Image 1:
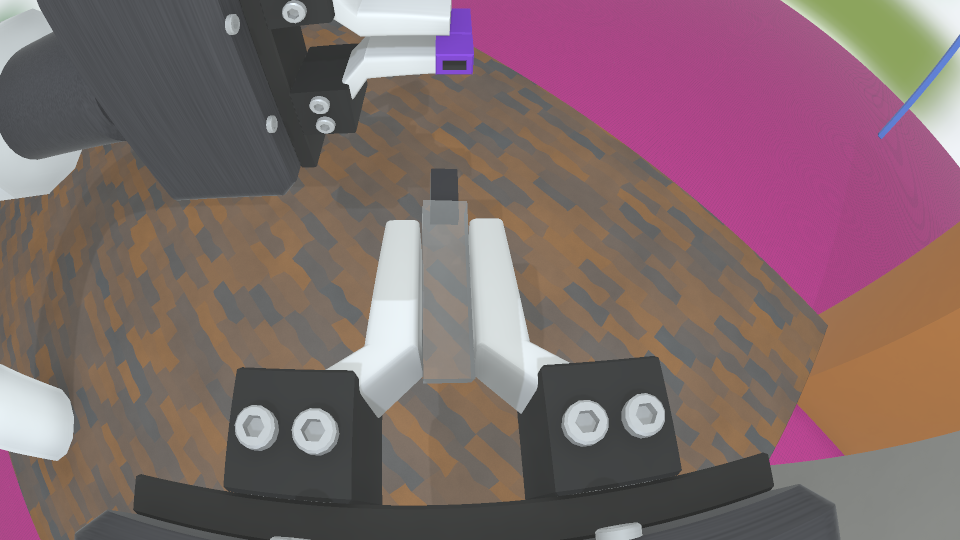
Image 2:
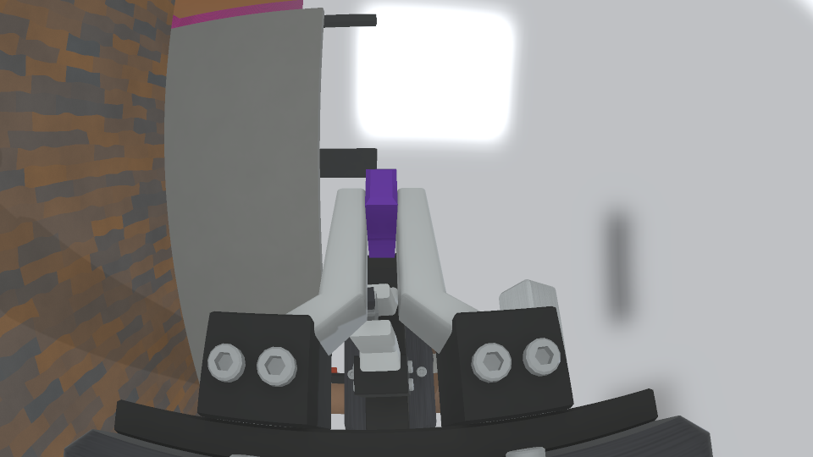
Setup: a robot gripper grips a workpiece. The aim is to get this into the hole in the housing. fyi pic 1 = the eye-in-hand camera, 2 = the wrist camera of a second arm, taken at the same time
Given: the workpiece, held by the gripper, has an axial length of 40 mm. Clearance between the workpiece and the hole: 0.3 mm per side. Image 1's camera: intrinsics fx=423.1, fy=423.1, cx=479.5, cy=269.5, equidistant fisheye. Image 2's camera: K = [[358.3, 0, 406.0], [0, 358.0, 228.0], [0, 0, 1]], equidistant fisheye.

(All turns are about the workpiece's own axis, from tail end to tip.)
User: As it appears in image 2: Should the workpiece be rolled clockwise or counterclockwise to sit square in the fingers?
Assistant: clockwise
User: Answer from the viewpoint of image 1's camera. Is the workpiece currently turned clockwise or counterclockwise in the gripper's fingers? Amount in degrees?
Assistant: 5 deg clockwise
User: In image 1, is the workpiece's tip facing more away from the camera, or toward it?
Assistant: away
